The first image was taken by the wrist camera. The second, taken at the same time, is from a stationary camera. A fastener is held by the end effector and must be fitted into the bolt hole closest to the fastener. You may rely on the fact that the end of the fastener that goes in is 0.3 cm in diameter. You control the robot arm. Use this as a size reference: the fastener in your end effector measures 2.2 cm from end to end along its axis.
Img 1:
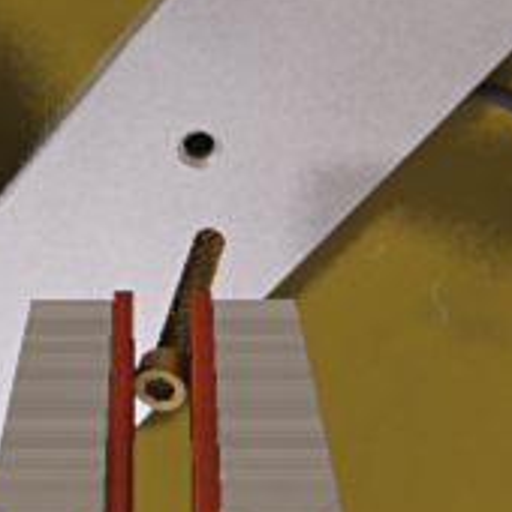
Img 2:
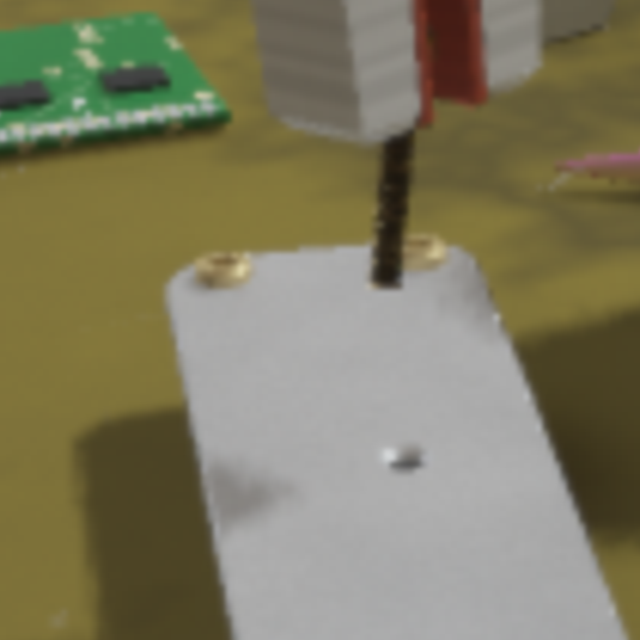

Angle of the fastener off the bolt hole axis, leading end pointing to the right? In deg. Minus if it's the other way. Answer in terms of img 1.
12
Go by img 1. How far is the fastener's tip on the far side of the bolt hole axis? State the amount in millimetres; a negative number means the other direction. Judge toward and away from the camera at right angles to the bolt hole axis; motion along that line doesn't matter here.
1
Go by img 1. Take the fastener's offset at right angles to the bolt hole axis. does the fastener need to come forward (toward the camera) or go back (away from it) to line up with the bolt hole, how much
forward, 1 mm
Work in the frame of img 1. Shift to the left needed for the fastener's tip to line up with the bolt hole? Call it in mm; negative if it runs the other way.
1
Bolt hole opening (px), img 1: (199, 149)
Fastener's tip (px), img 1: (210, 240)
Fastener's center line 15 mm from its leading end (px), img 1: (177, 338)
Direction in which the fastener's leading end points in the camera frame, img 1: [0.21, -0.63, 0.74]
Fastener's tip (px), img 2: (384, 286)
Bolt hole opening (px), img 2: (405, 458)
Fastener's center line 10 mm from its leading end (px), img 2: (395, 168)
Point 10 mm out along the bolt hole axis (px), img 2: (400, 347)
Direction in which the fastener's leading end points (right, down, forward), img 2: [-0.09, 0.99, 0.12]
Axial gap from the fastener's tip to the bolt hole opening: 15 mm
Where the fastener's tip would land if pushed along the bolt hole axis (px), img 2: (392, 457)
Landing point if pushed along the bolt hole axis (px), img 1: (205, 157)
